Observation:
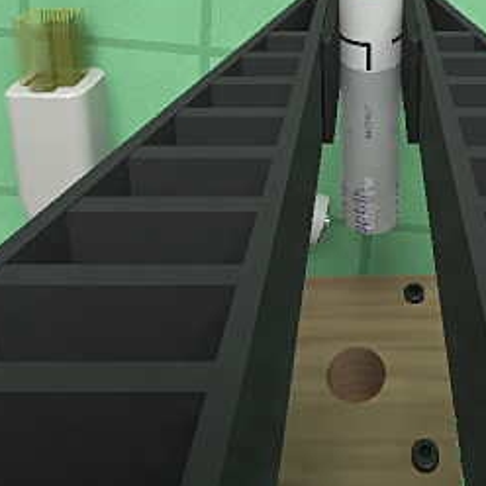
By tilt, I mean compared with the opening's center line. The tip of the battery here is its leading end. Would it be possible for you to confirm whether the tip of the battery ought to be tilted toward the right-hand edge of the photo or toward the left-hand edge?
It ought to be tilted toward the right-hand edge.
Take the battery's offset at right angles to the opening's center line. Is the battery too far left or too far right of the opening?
right
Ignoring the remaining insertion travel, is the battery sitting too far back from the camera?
Yes.
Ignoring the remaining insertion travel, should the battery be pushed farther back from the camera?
No.
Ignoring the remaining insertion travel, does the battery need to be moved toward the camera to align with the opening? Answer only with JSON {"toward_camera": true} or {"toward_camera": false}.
{"toward_camera": true}
